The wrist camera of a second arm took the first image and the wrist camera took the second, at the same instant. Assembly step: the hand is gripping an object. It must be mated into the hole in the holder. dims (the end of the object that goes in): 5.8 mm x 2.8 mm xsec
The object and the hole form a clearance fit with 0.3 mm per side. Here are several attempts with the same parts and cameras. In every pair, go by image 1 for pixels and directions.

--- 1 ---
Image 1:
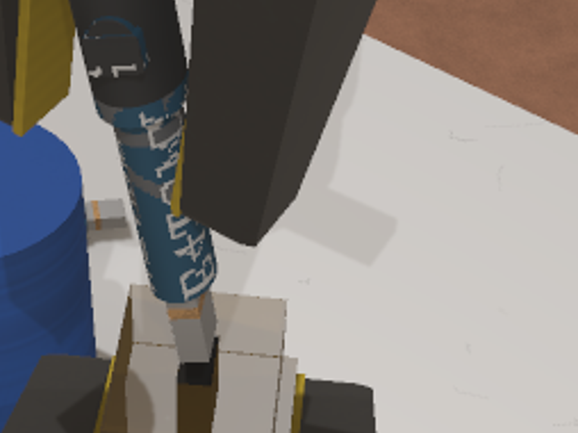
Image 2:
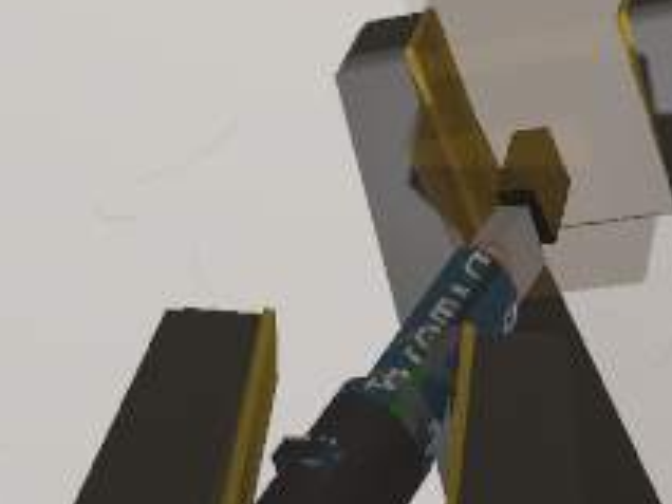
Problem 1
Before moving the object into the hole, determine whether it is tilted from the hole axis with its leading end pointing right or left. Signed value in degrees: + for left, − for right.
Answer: -9.9
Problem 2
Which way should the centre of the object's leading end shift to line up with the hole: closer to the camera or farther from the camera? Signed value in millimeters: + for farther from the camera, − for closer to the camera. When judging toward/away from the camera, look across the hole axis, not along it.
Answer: -0.1
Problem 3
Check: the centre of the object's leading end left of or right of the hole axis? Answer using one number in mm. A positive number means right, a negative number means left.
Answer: 0.1
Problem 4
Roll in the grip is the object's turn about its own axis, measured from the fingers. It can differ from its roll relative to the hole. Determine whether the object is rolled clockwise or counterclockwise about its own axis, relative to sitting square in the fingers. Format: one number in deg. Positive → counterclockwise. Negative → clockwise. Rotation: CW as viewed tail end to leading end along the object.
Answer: 21.5

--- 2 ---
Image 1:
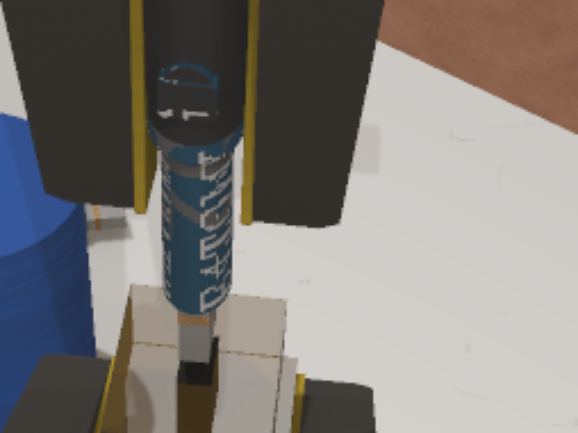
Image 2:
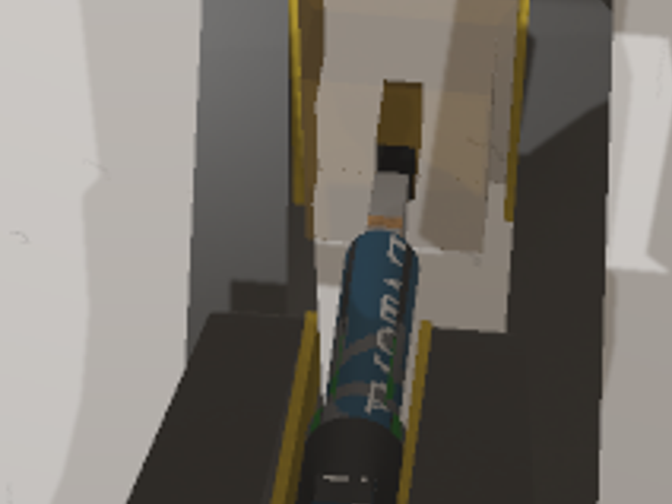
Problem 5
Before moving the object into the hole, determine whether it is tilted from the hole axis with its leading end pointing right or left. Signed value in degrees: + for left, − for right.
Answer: 0.0
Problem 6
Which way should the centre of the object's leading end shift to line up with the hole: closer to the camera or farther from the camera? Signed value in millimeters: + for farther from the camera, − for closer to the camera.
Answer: 0.0
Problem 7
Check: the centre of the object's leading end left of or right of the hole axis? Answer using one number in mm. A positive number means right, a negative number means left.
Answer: 0.0
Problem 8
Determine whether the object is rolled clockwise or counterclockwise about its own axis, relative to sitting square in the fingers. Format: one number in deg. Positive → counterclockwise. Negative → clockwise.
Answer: 0.0

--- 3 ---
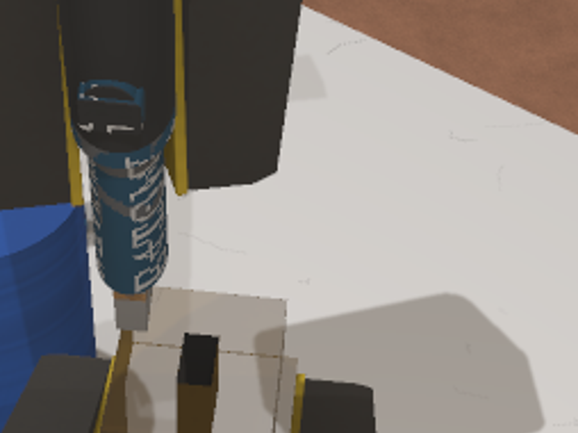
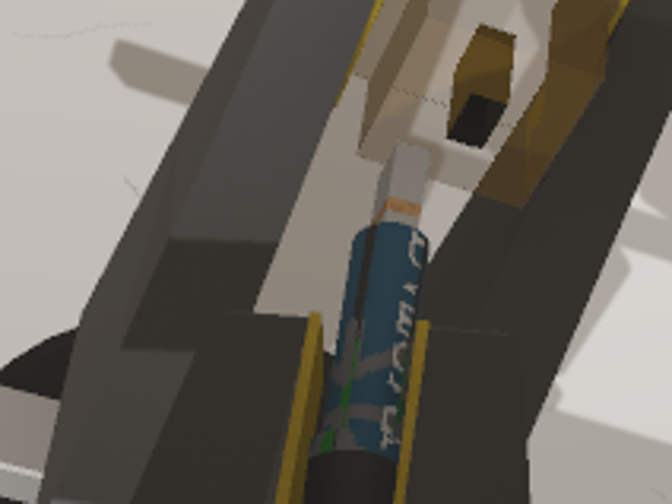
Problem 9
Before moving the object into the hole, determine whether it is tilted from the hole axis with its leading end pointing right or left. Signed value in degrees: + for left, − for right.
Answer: -0.1
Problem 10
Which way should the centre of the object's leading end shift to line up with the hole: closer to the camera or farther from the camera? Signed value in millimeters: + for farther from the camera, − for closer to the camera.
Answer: -0.9
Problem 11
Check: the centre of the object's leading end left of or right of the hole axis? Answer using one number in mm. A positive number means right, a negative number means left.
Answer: -5.6
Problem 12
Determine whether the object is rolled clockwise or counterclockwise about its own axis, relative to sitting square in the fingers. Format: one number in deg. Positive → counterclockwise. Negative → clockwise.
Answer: -16.4
